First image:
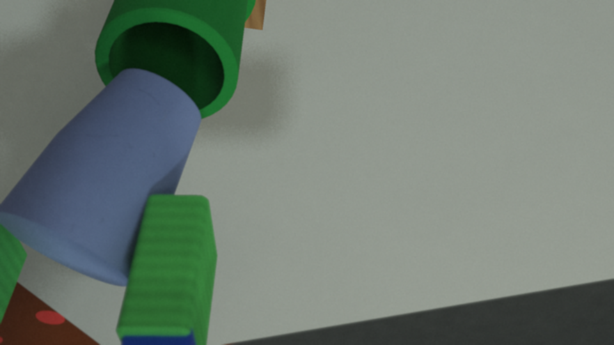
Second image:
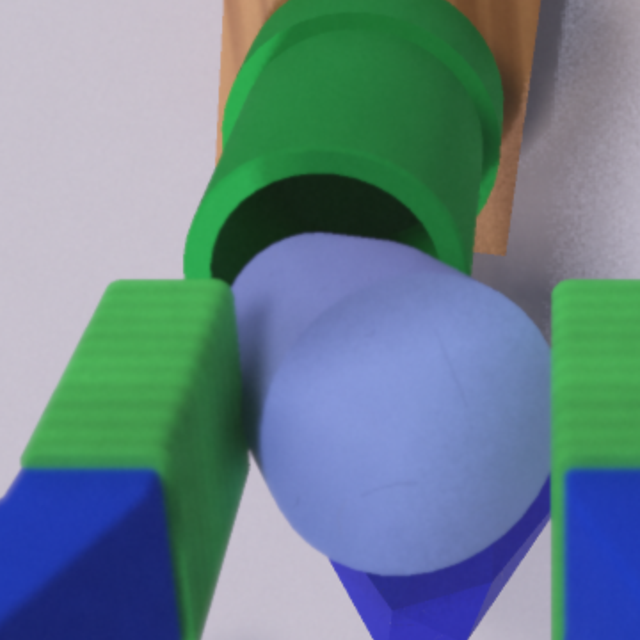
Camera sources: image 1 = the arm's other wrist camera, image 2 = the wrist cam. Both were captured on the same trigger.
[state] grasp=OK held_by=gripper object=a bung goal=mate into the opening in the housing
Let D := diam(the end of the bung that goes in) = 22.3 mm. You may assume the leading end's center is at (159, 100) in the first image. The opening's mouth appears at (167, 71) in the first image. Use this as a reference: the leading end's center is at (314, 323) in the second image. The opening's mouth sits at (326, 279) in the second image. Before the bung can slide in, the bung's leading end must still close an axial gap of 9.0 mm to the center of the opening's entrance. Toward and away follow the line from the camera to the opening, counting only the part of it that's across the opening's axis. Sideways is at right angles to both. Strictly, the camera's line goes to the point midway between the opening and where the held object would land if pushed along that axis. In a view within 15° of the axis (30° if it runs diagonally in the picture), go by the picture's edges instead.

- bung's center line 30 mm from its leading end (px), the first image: (70, 238)
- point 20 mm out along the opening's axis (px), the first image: (148, 141)
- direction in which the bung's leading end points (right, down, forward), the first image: [0.37, -0.81, 0.46]
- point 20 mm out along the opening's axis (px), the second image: (298, 385)
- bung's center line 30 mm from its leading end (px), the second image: (407, 417)
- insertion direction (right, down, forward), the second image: [0.00, -0.45, 0.89]
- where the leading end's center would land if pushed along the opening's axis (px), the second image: (326, 279)
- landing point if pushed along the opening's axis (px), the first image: (167, 71)

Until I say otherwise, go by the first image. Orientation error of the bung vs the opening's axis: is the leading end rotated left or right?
right

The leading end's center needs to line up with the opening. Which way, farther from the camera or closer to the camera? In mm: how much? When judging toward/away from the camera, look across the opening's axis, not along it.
0.0 mm

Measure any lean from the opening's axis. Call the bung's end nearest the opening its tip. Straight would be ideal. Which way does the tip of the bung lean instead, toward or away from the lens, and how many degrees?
Toward the lens, 20°

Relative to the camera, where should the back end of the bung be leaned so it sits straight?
Toward the camera

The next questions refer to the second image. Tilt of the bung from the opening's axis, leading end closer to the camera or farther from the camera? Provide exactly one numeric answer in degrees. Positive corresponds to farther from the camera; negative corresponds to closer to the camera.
19

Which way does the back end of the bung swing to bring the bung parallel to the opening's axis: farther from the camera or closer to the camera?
farther
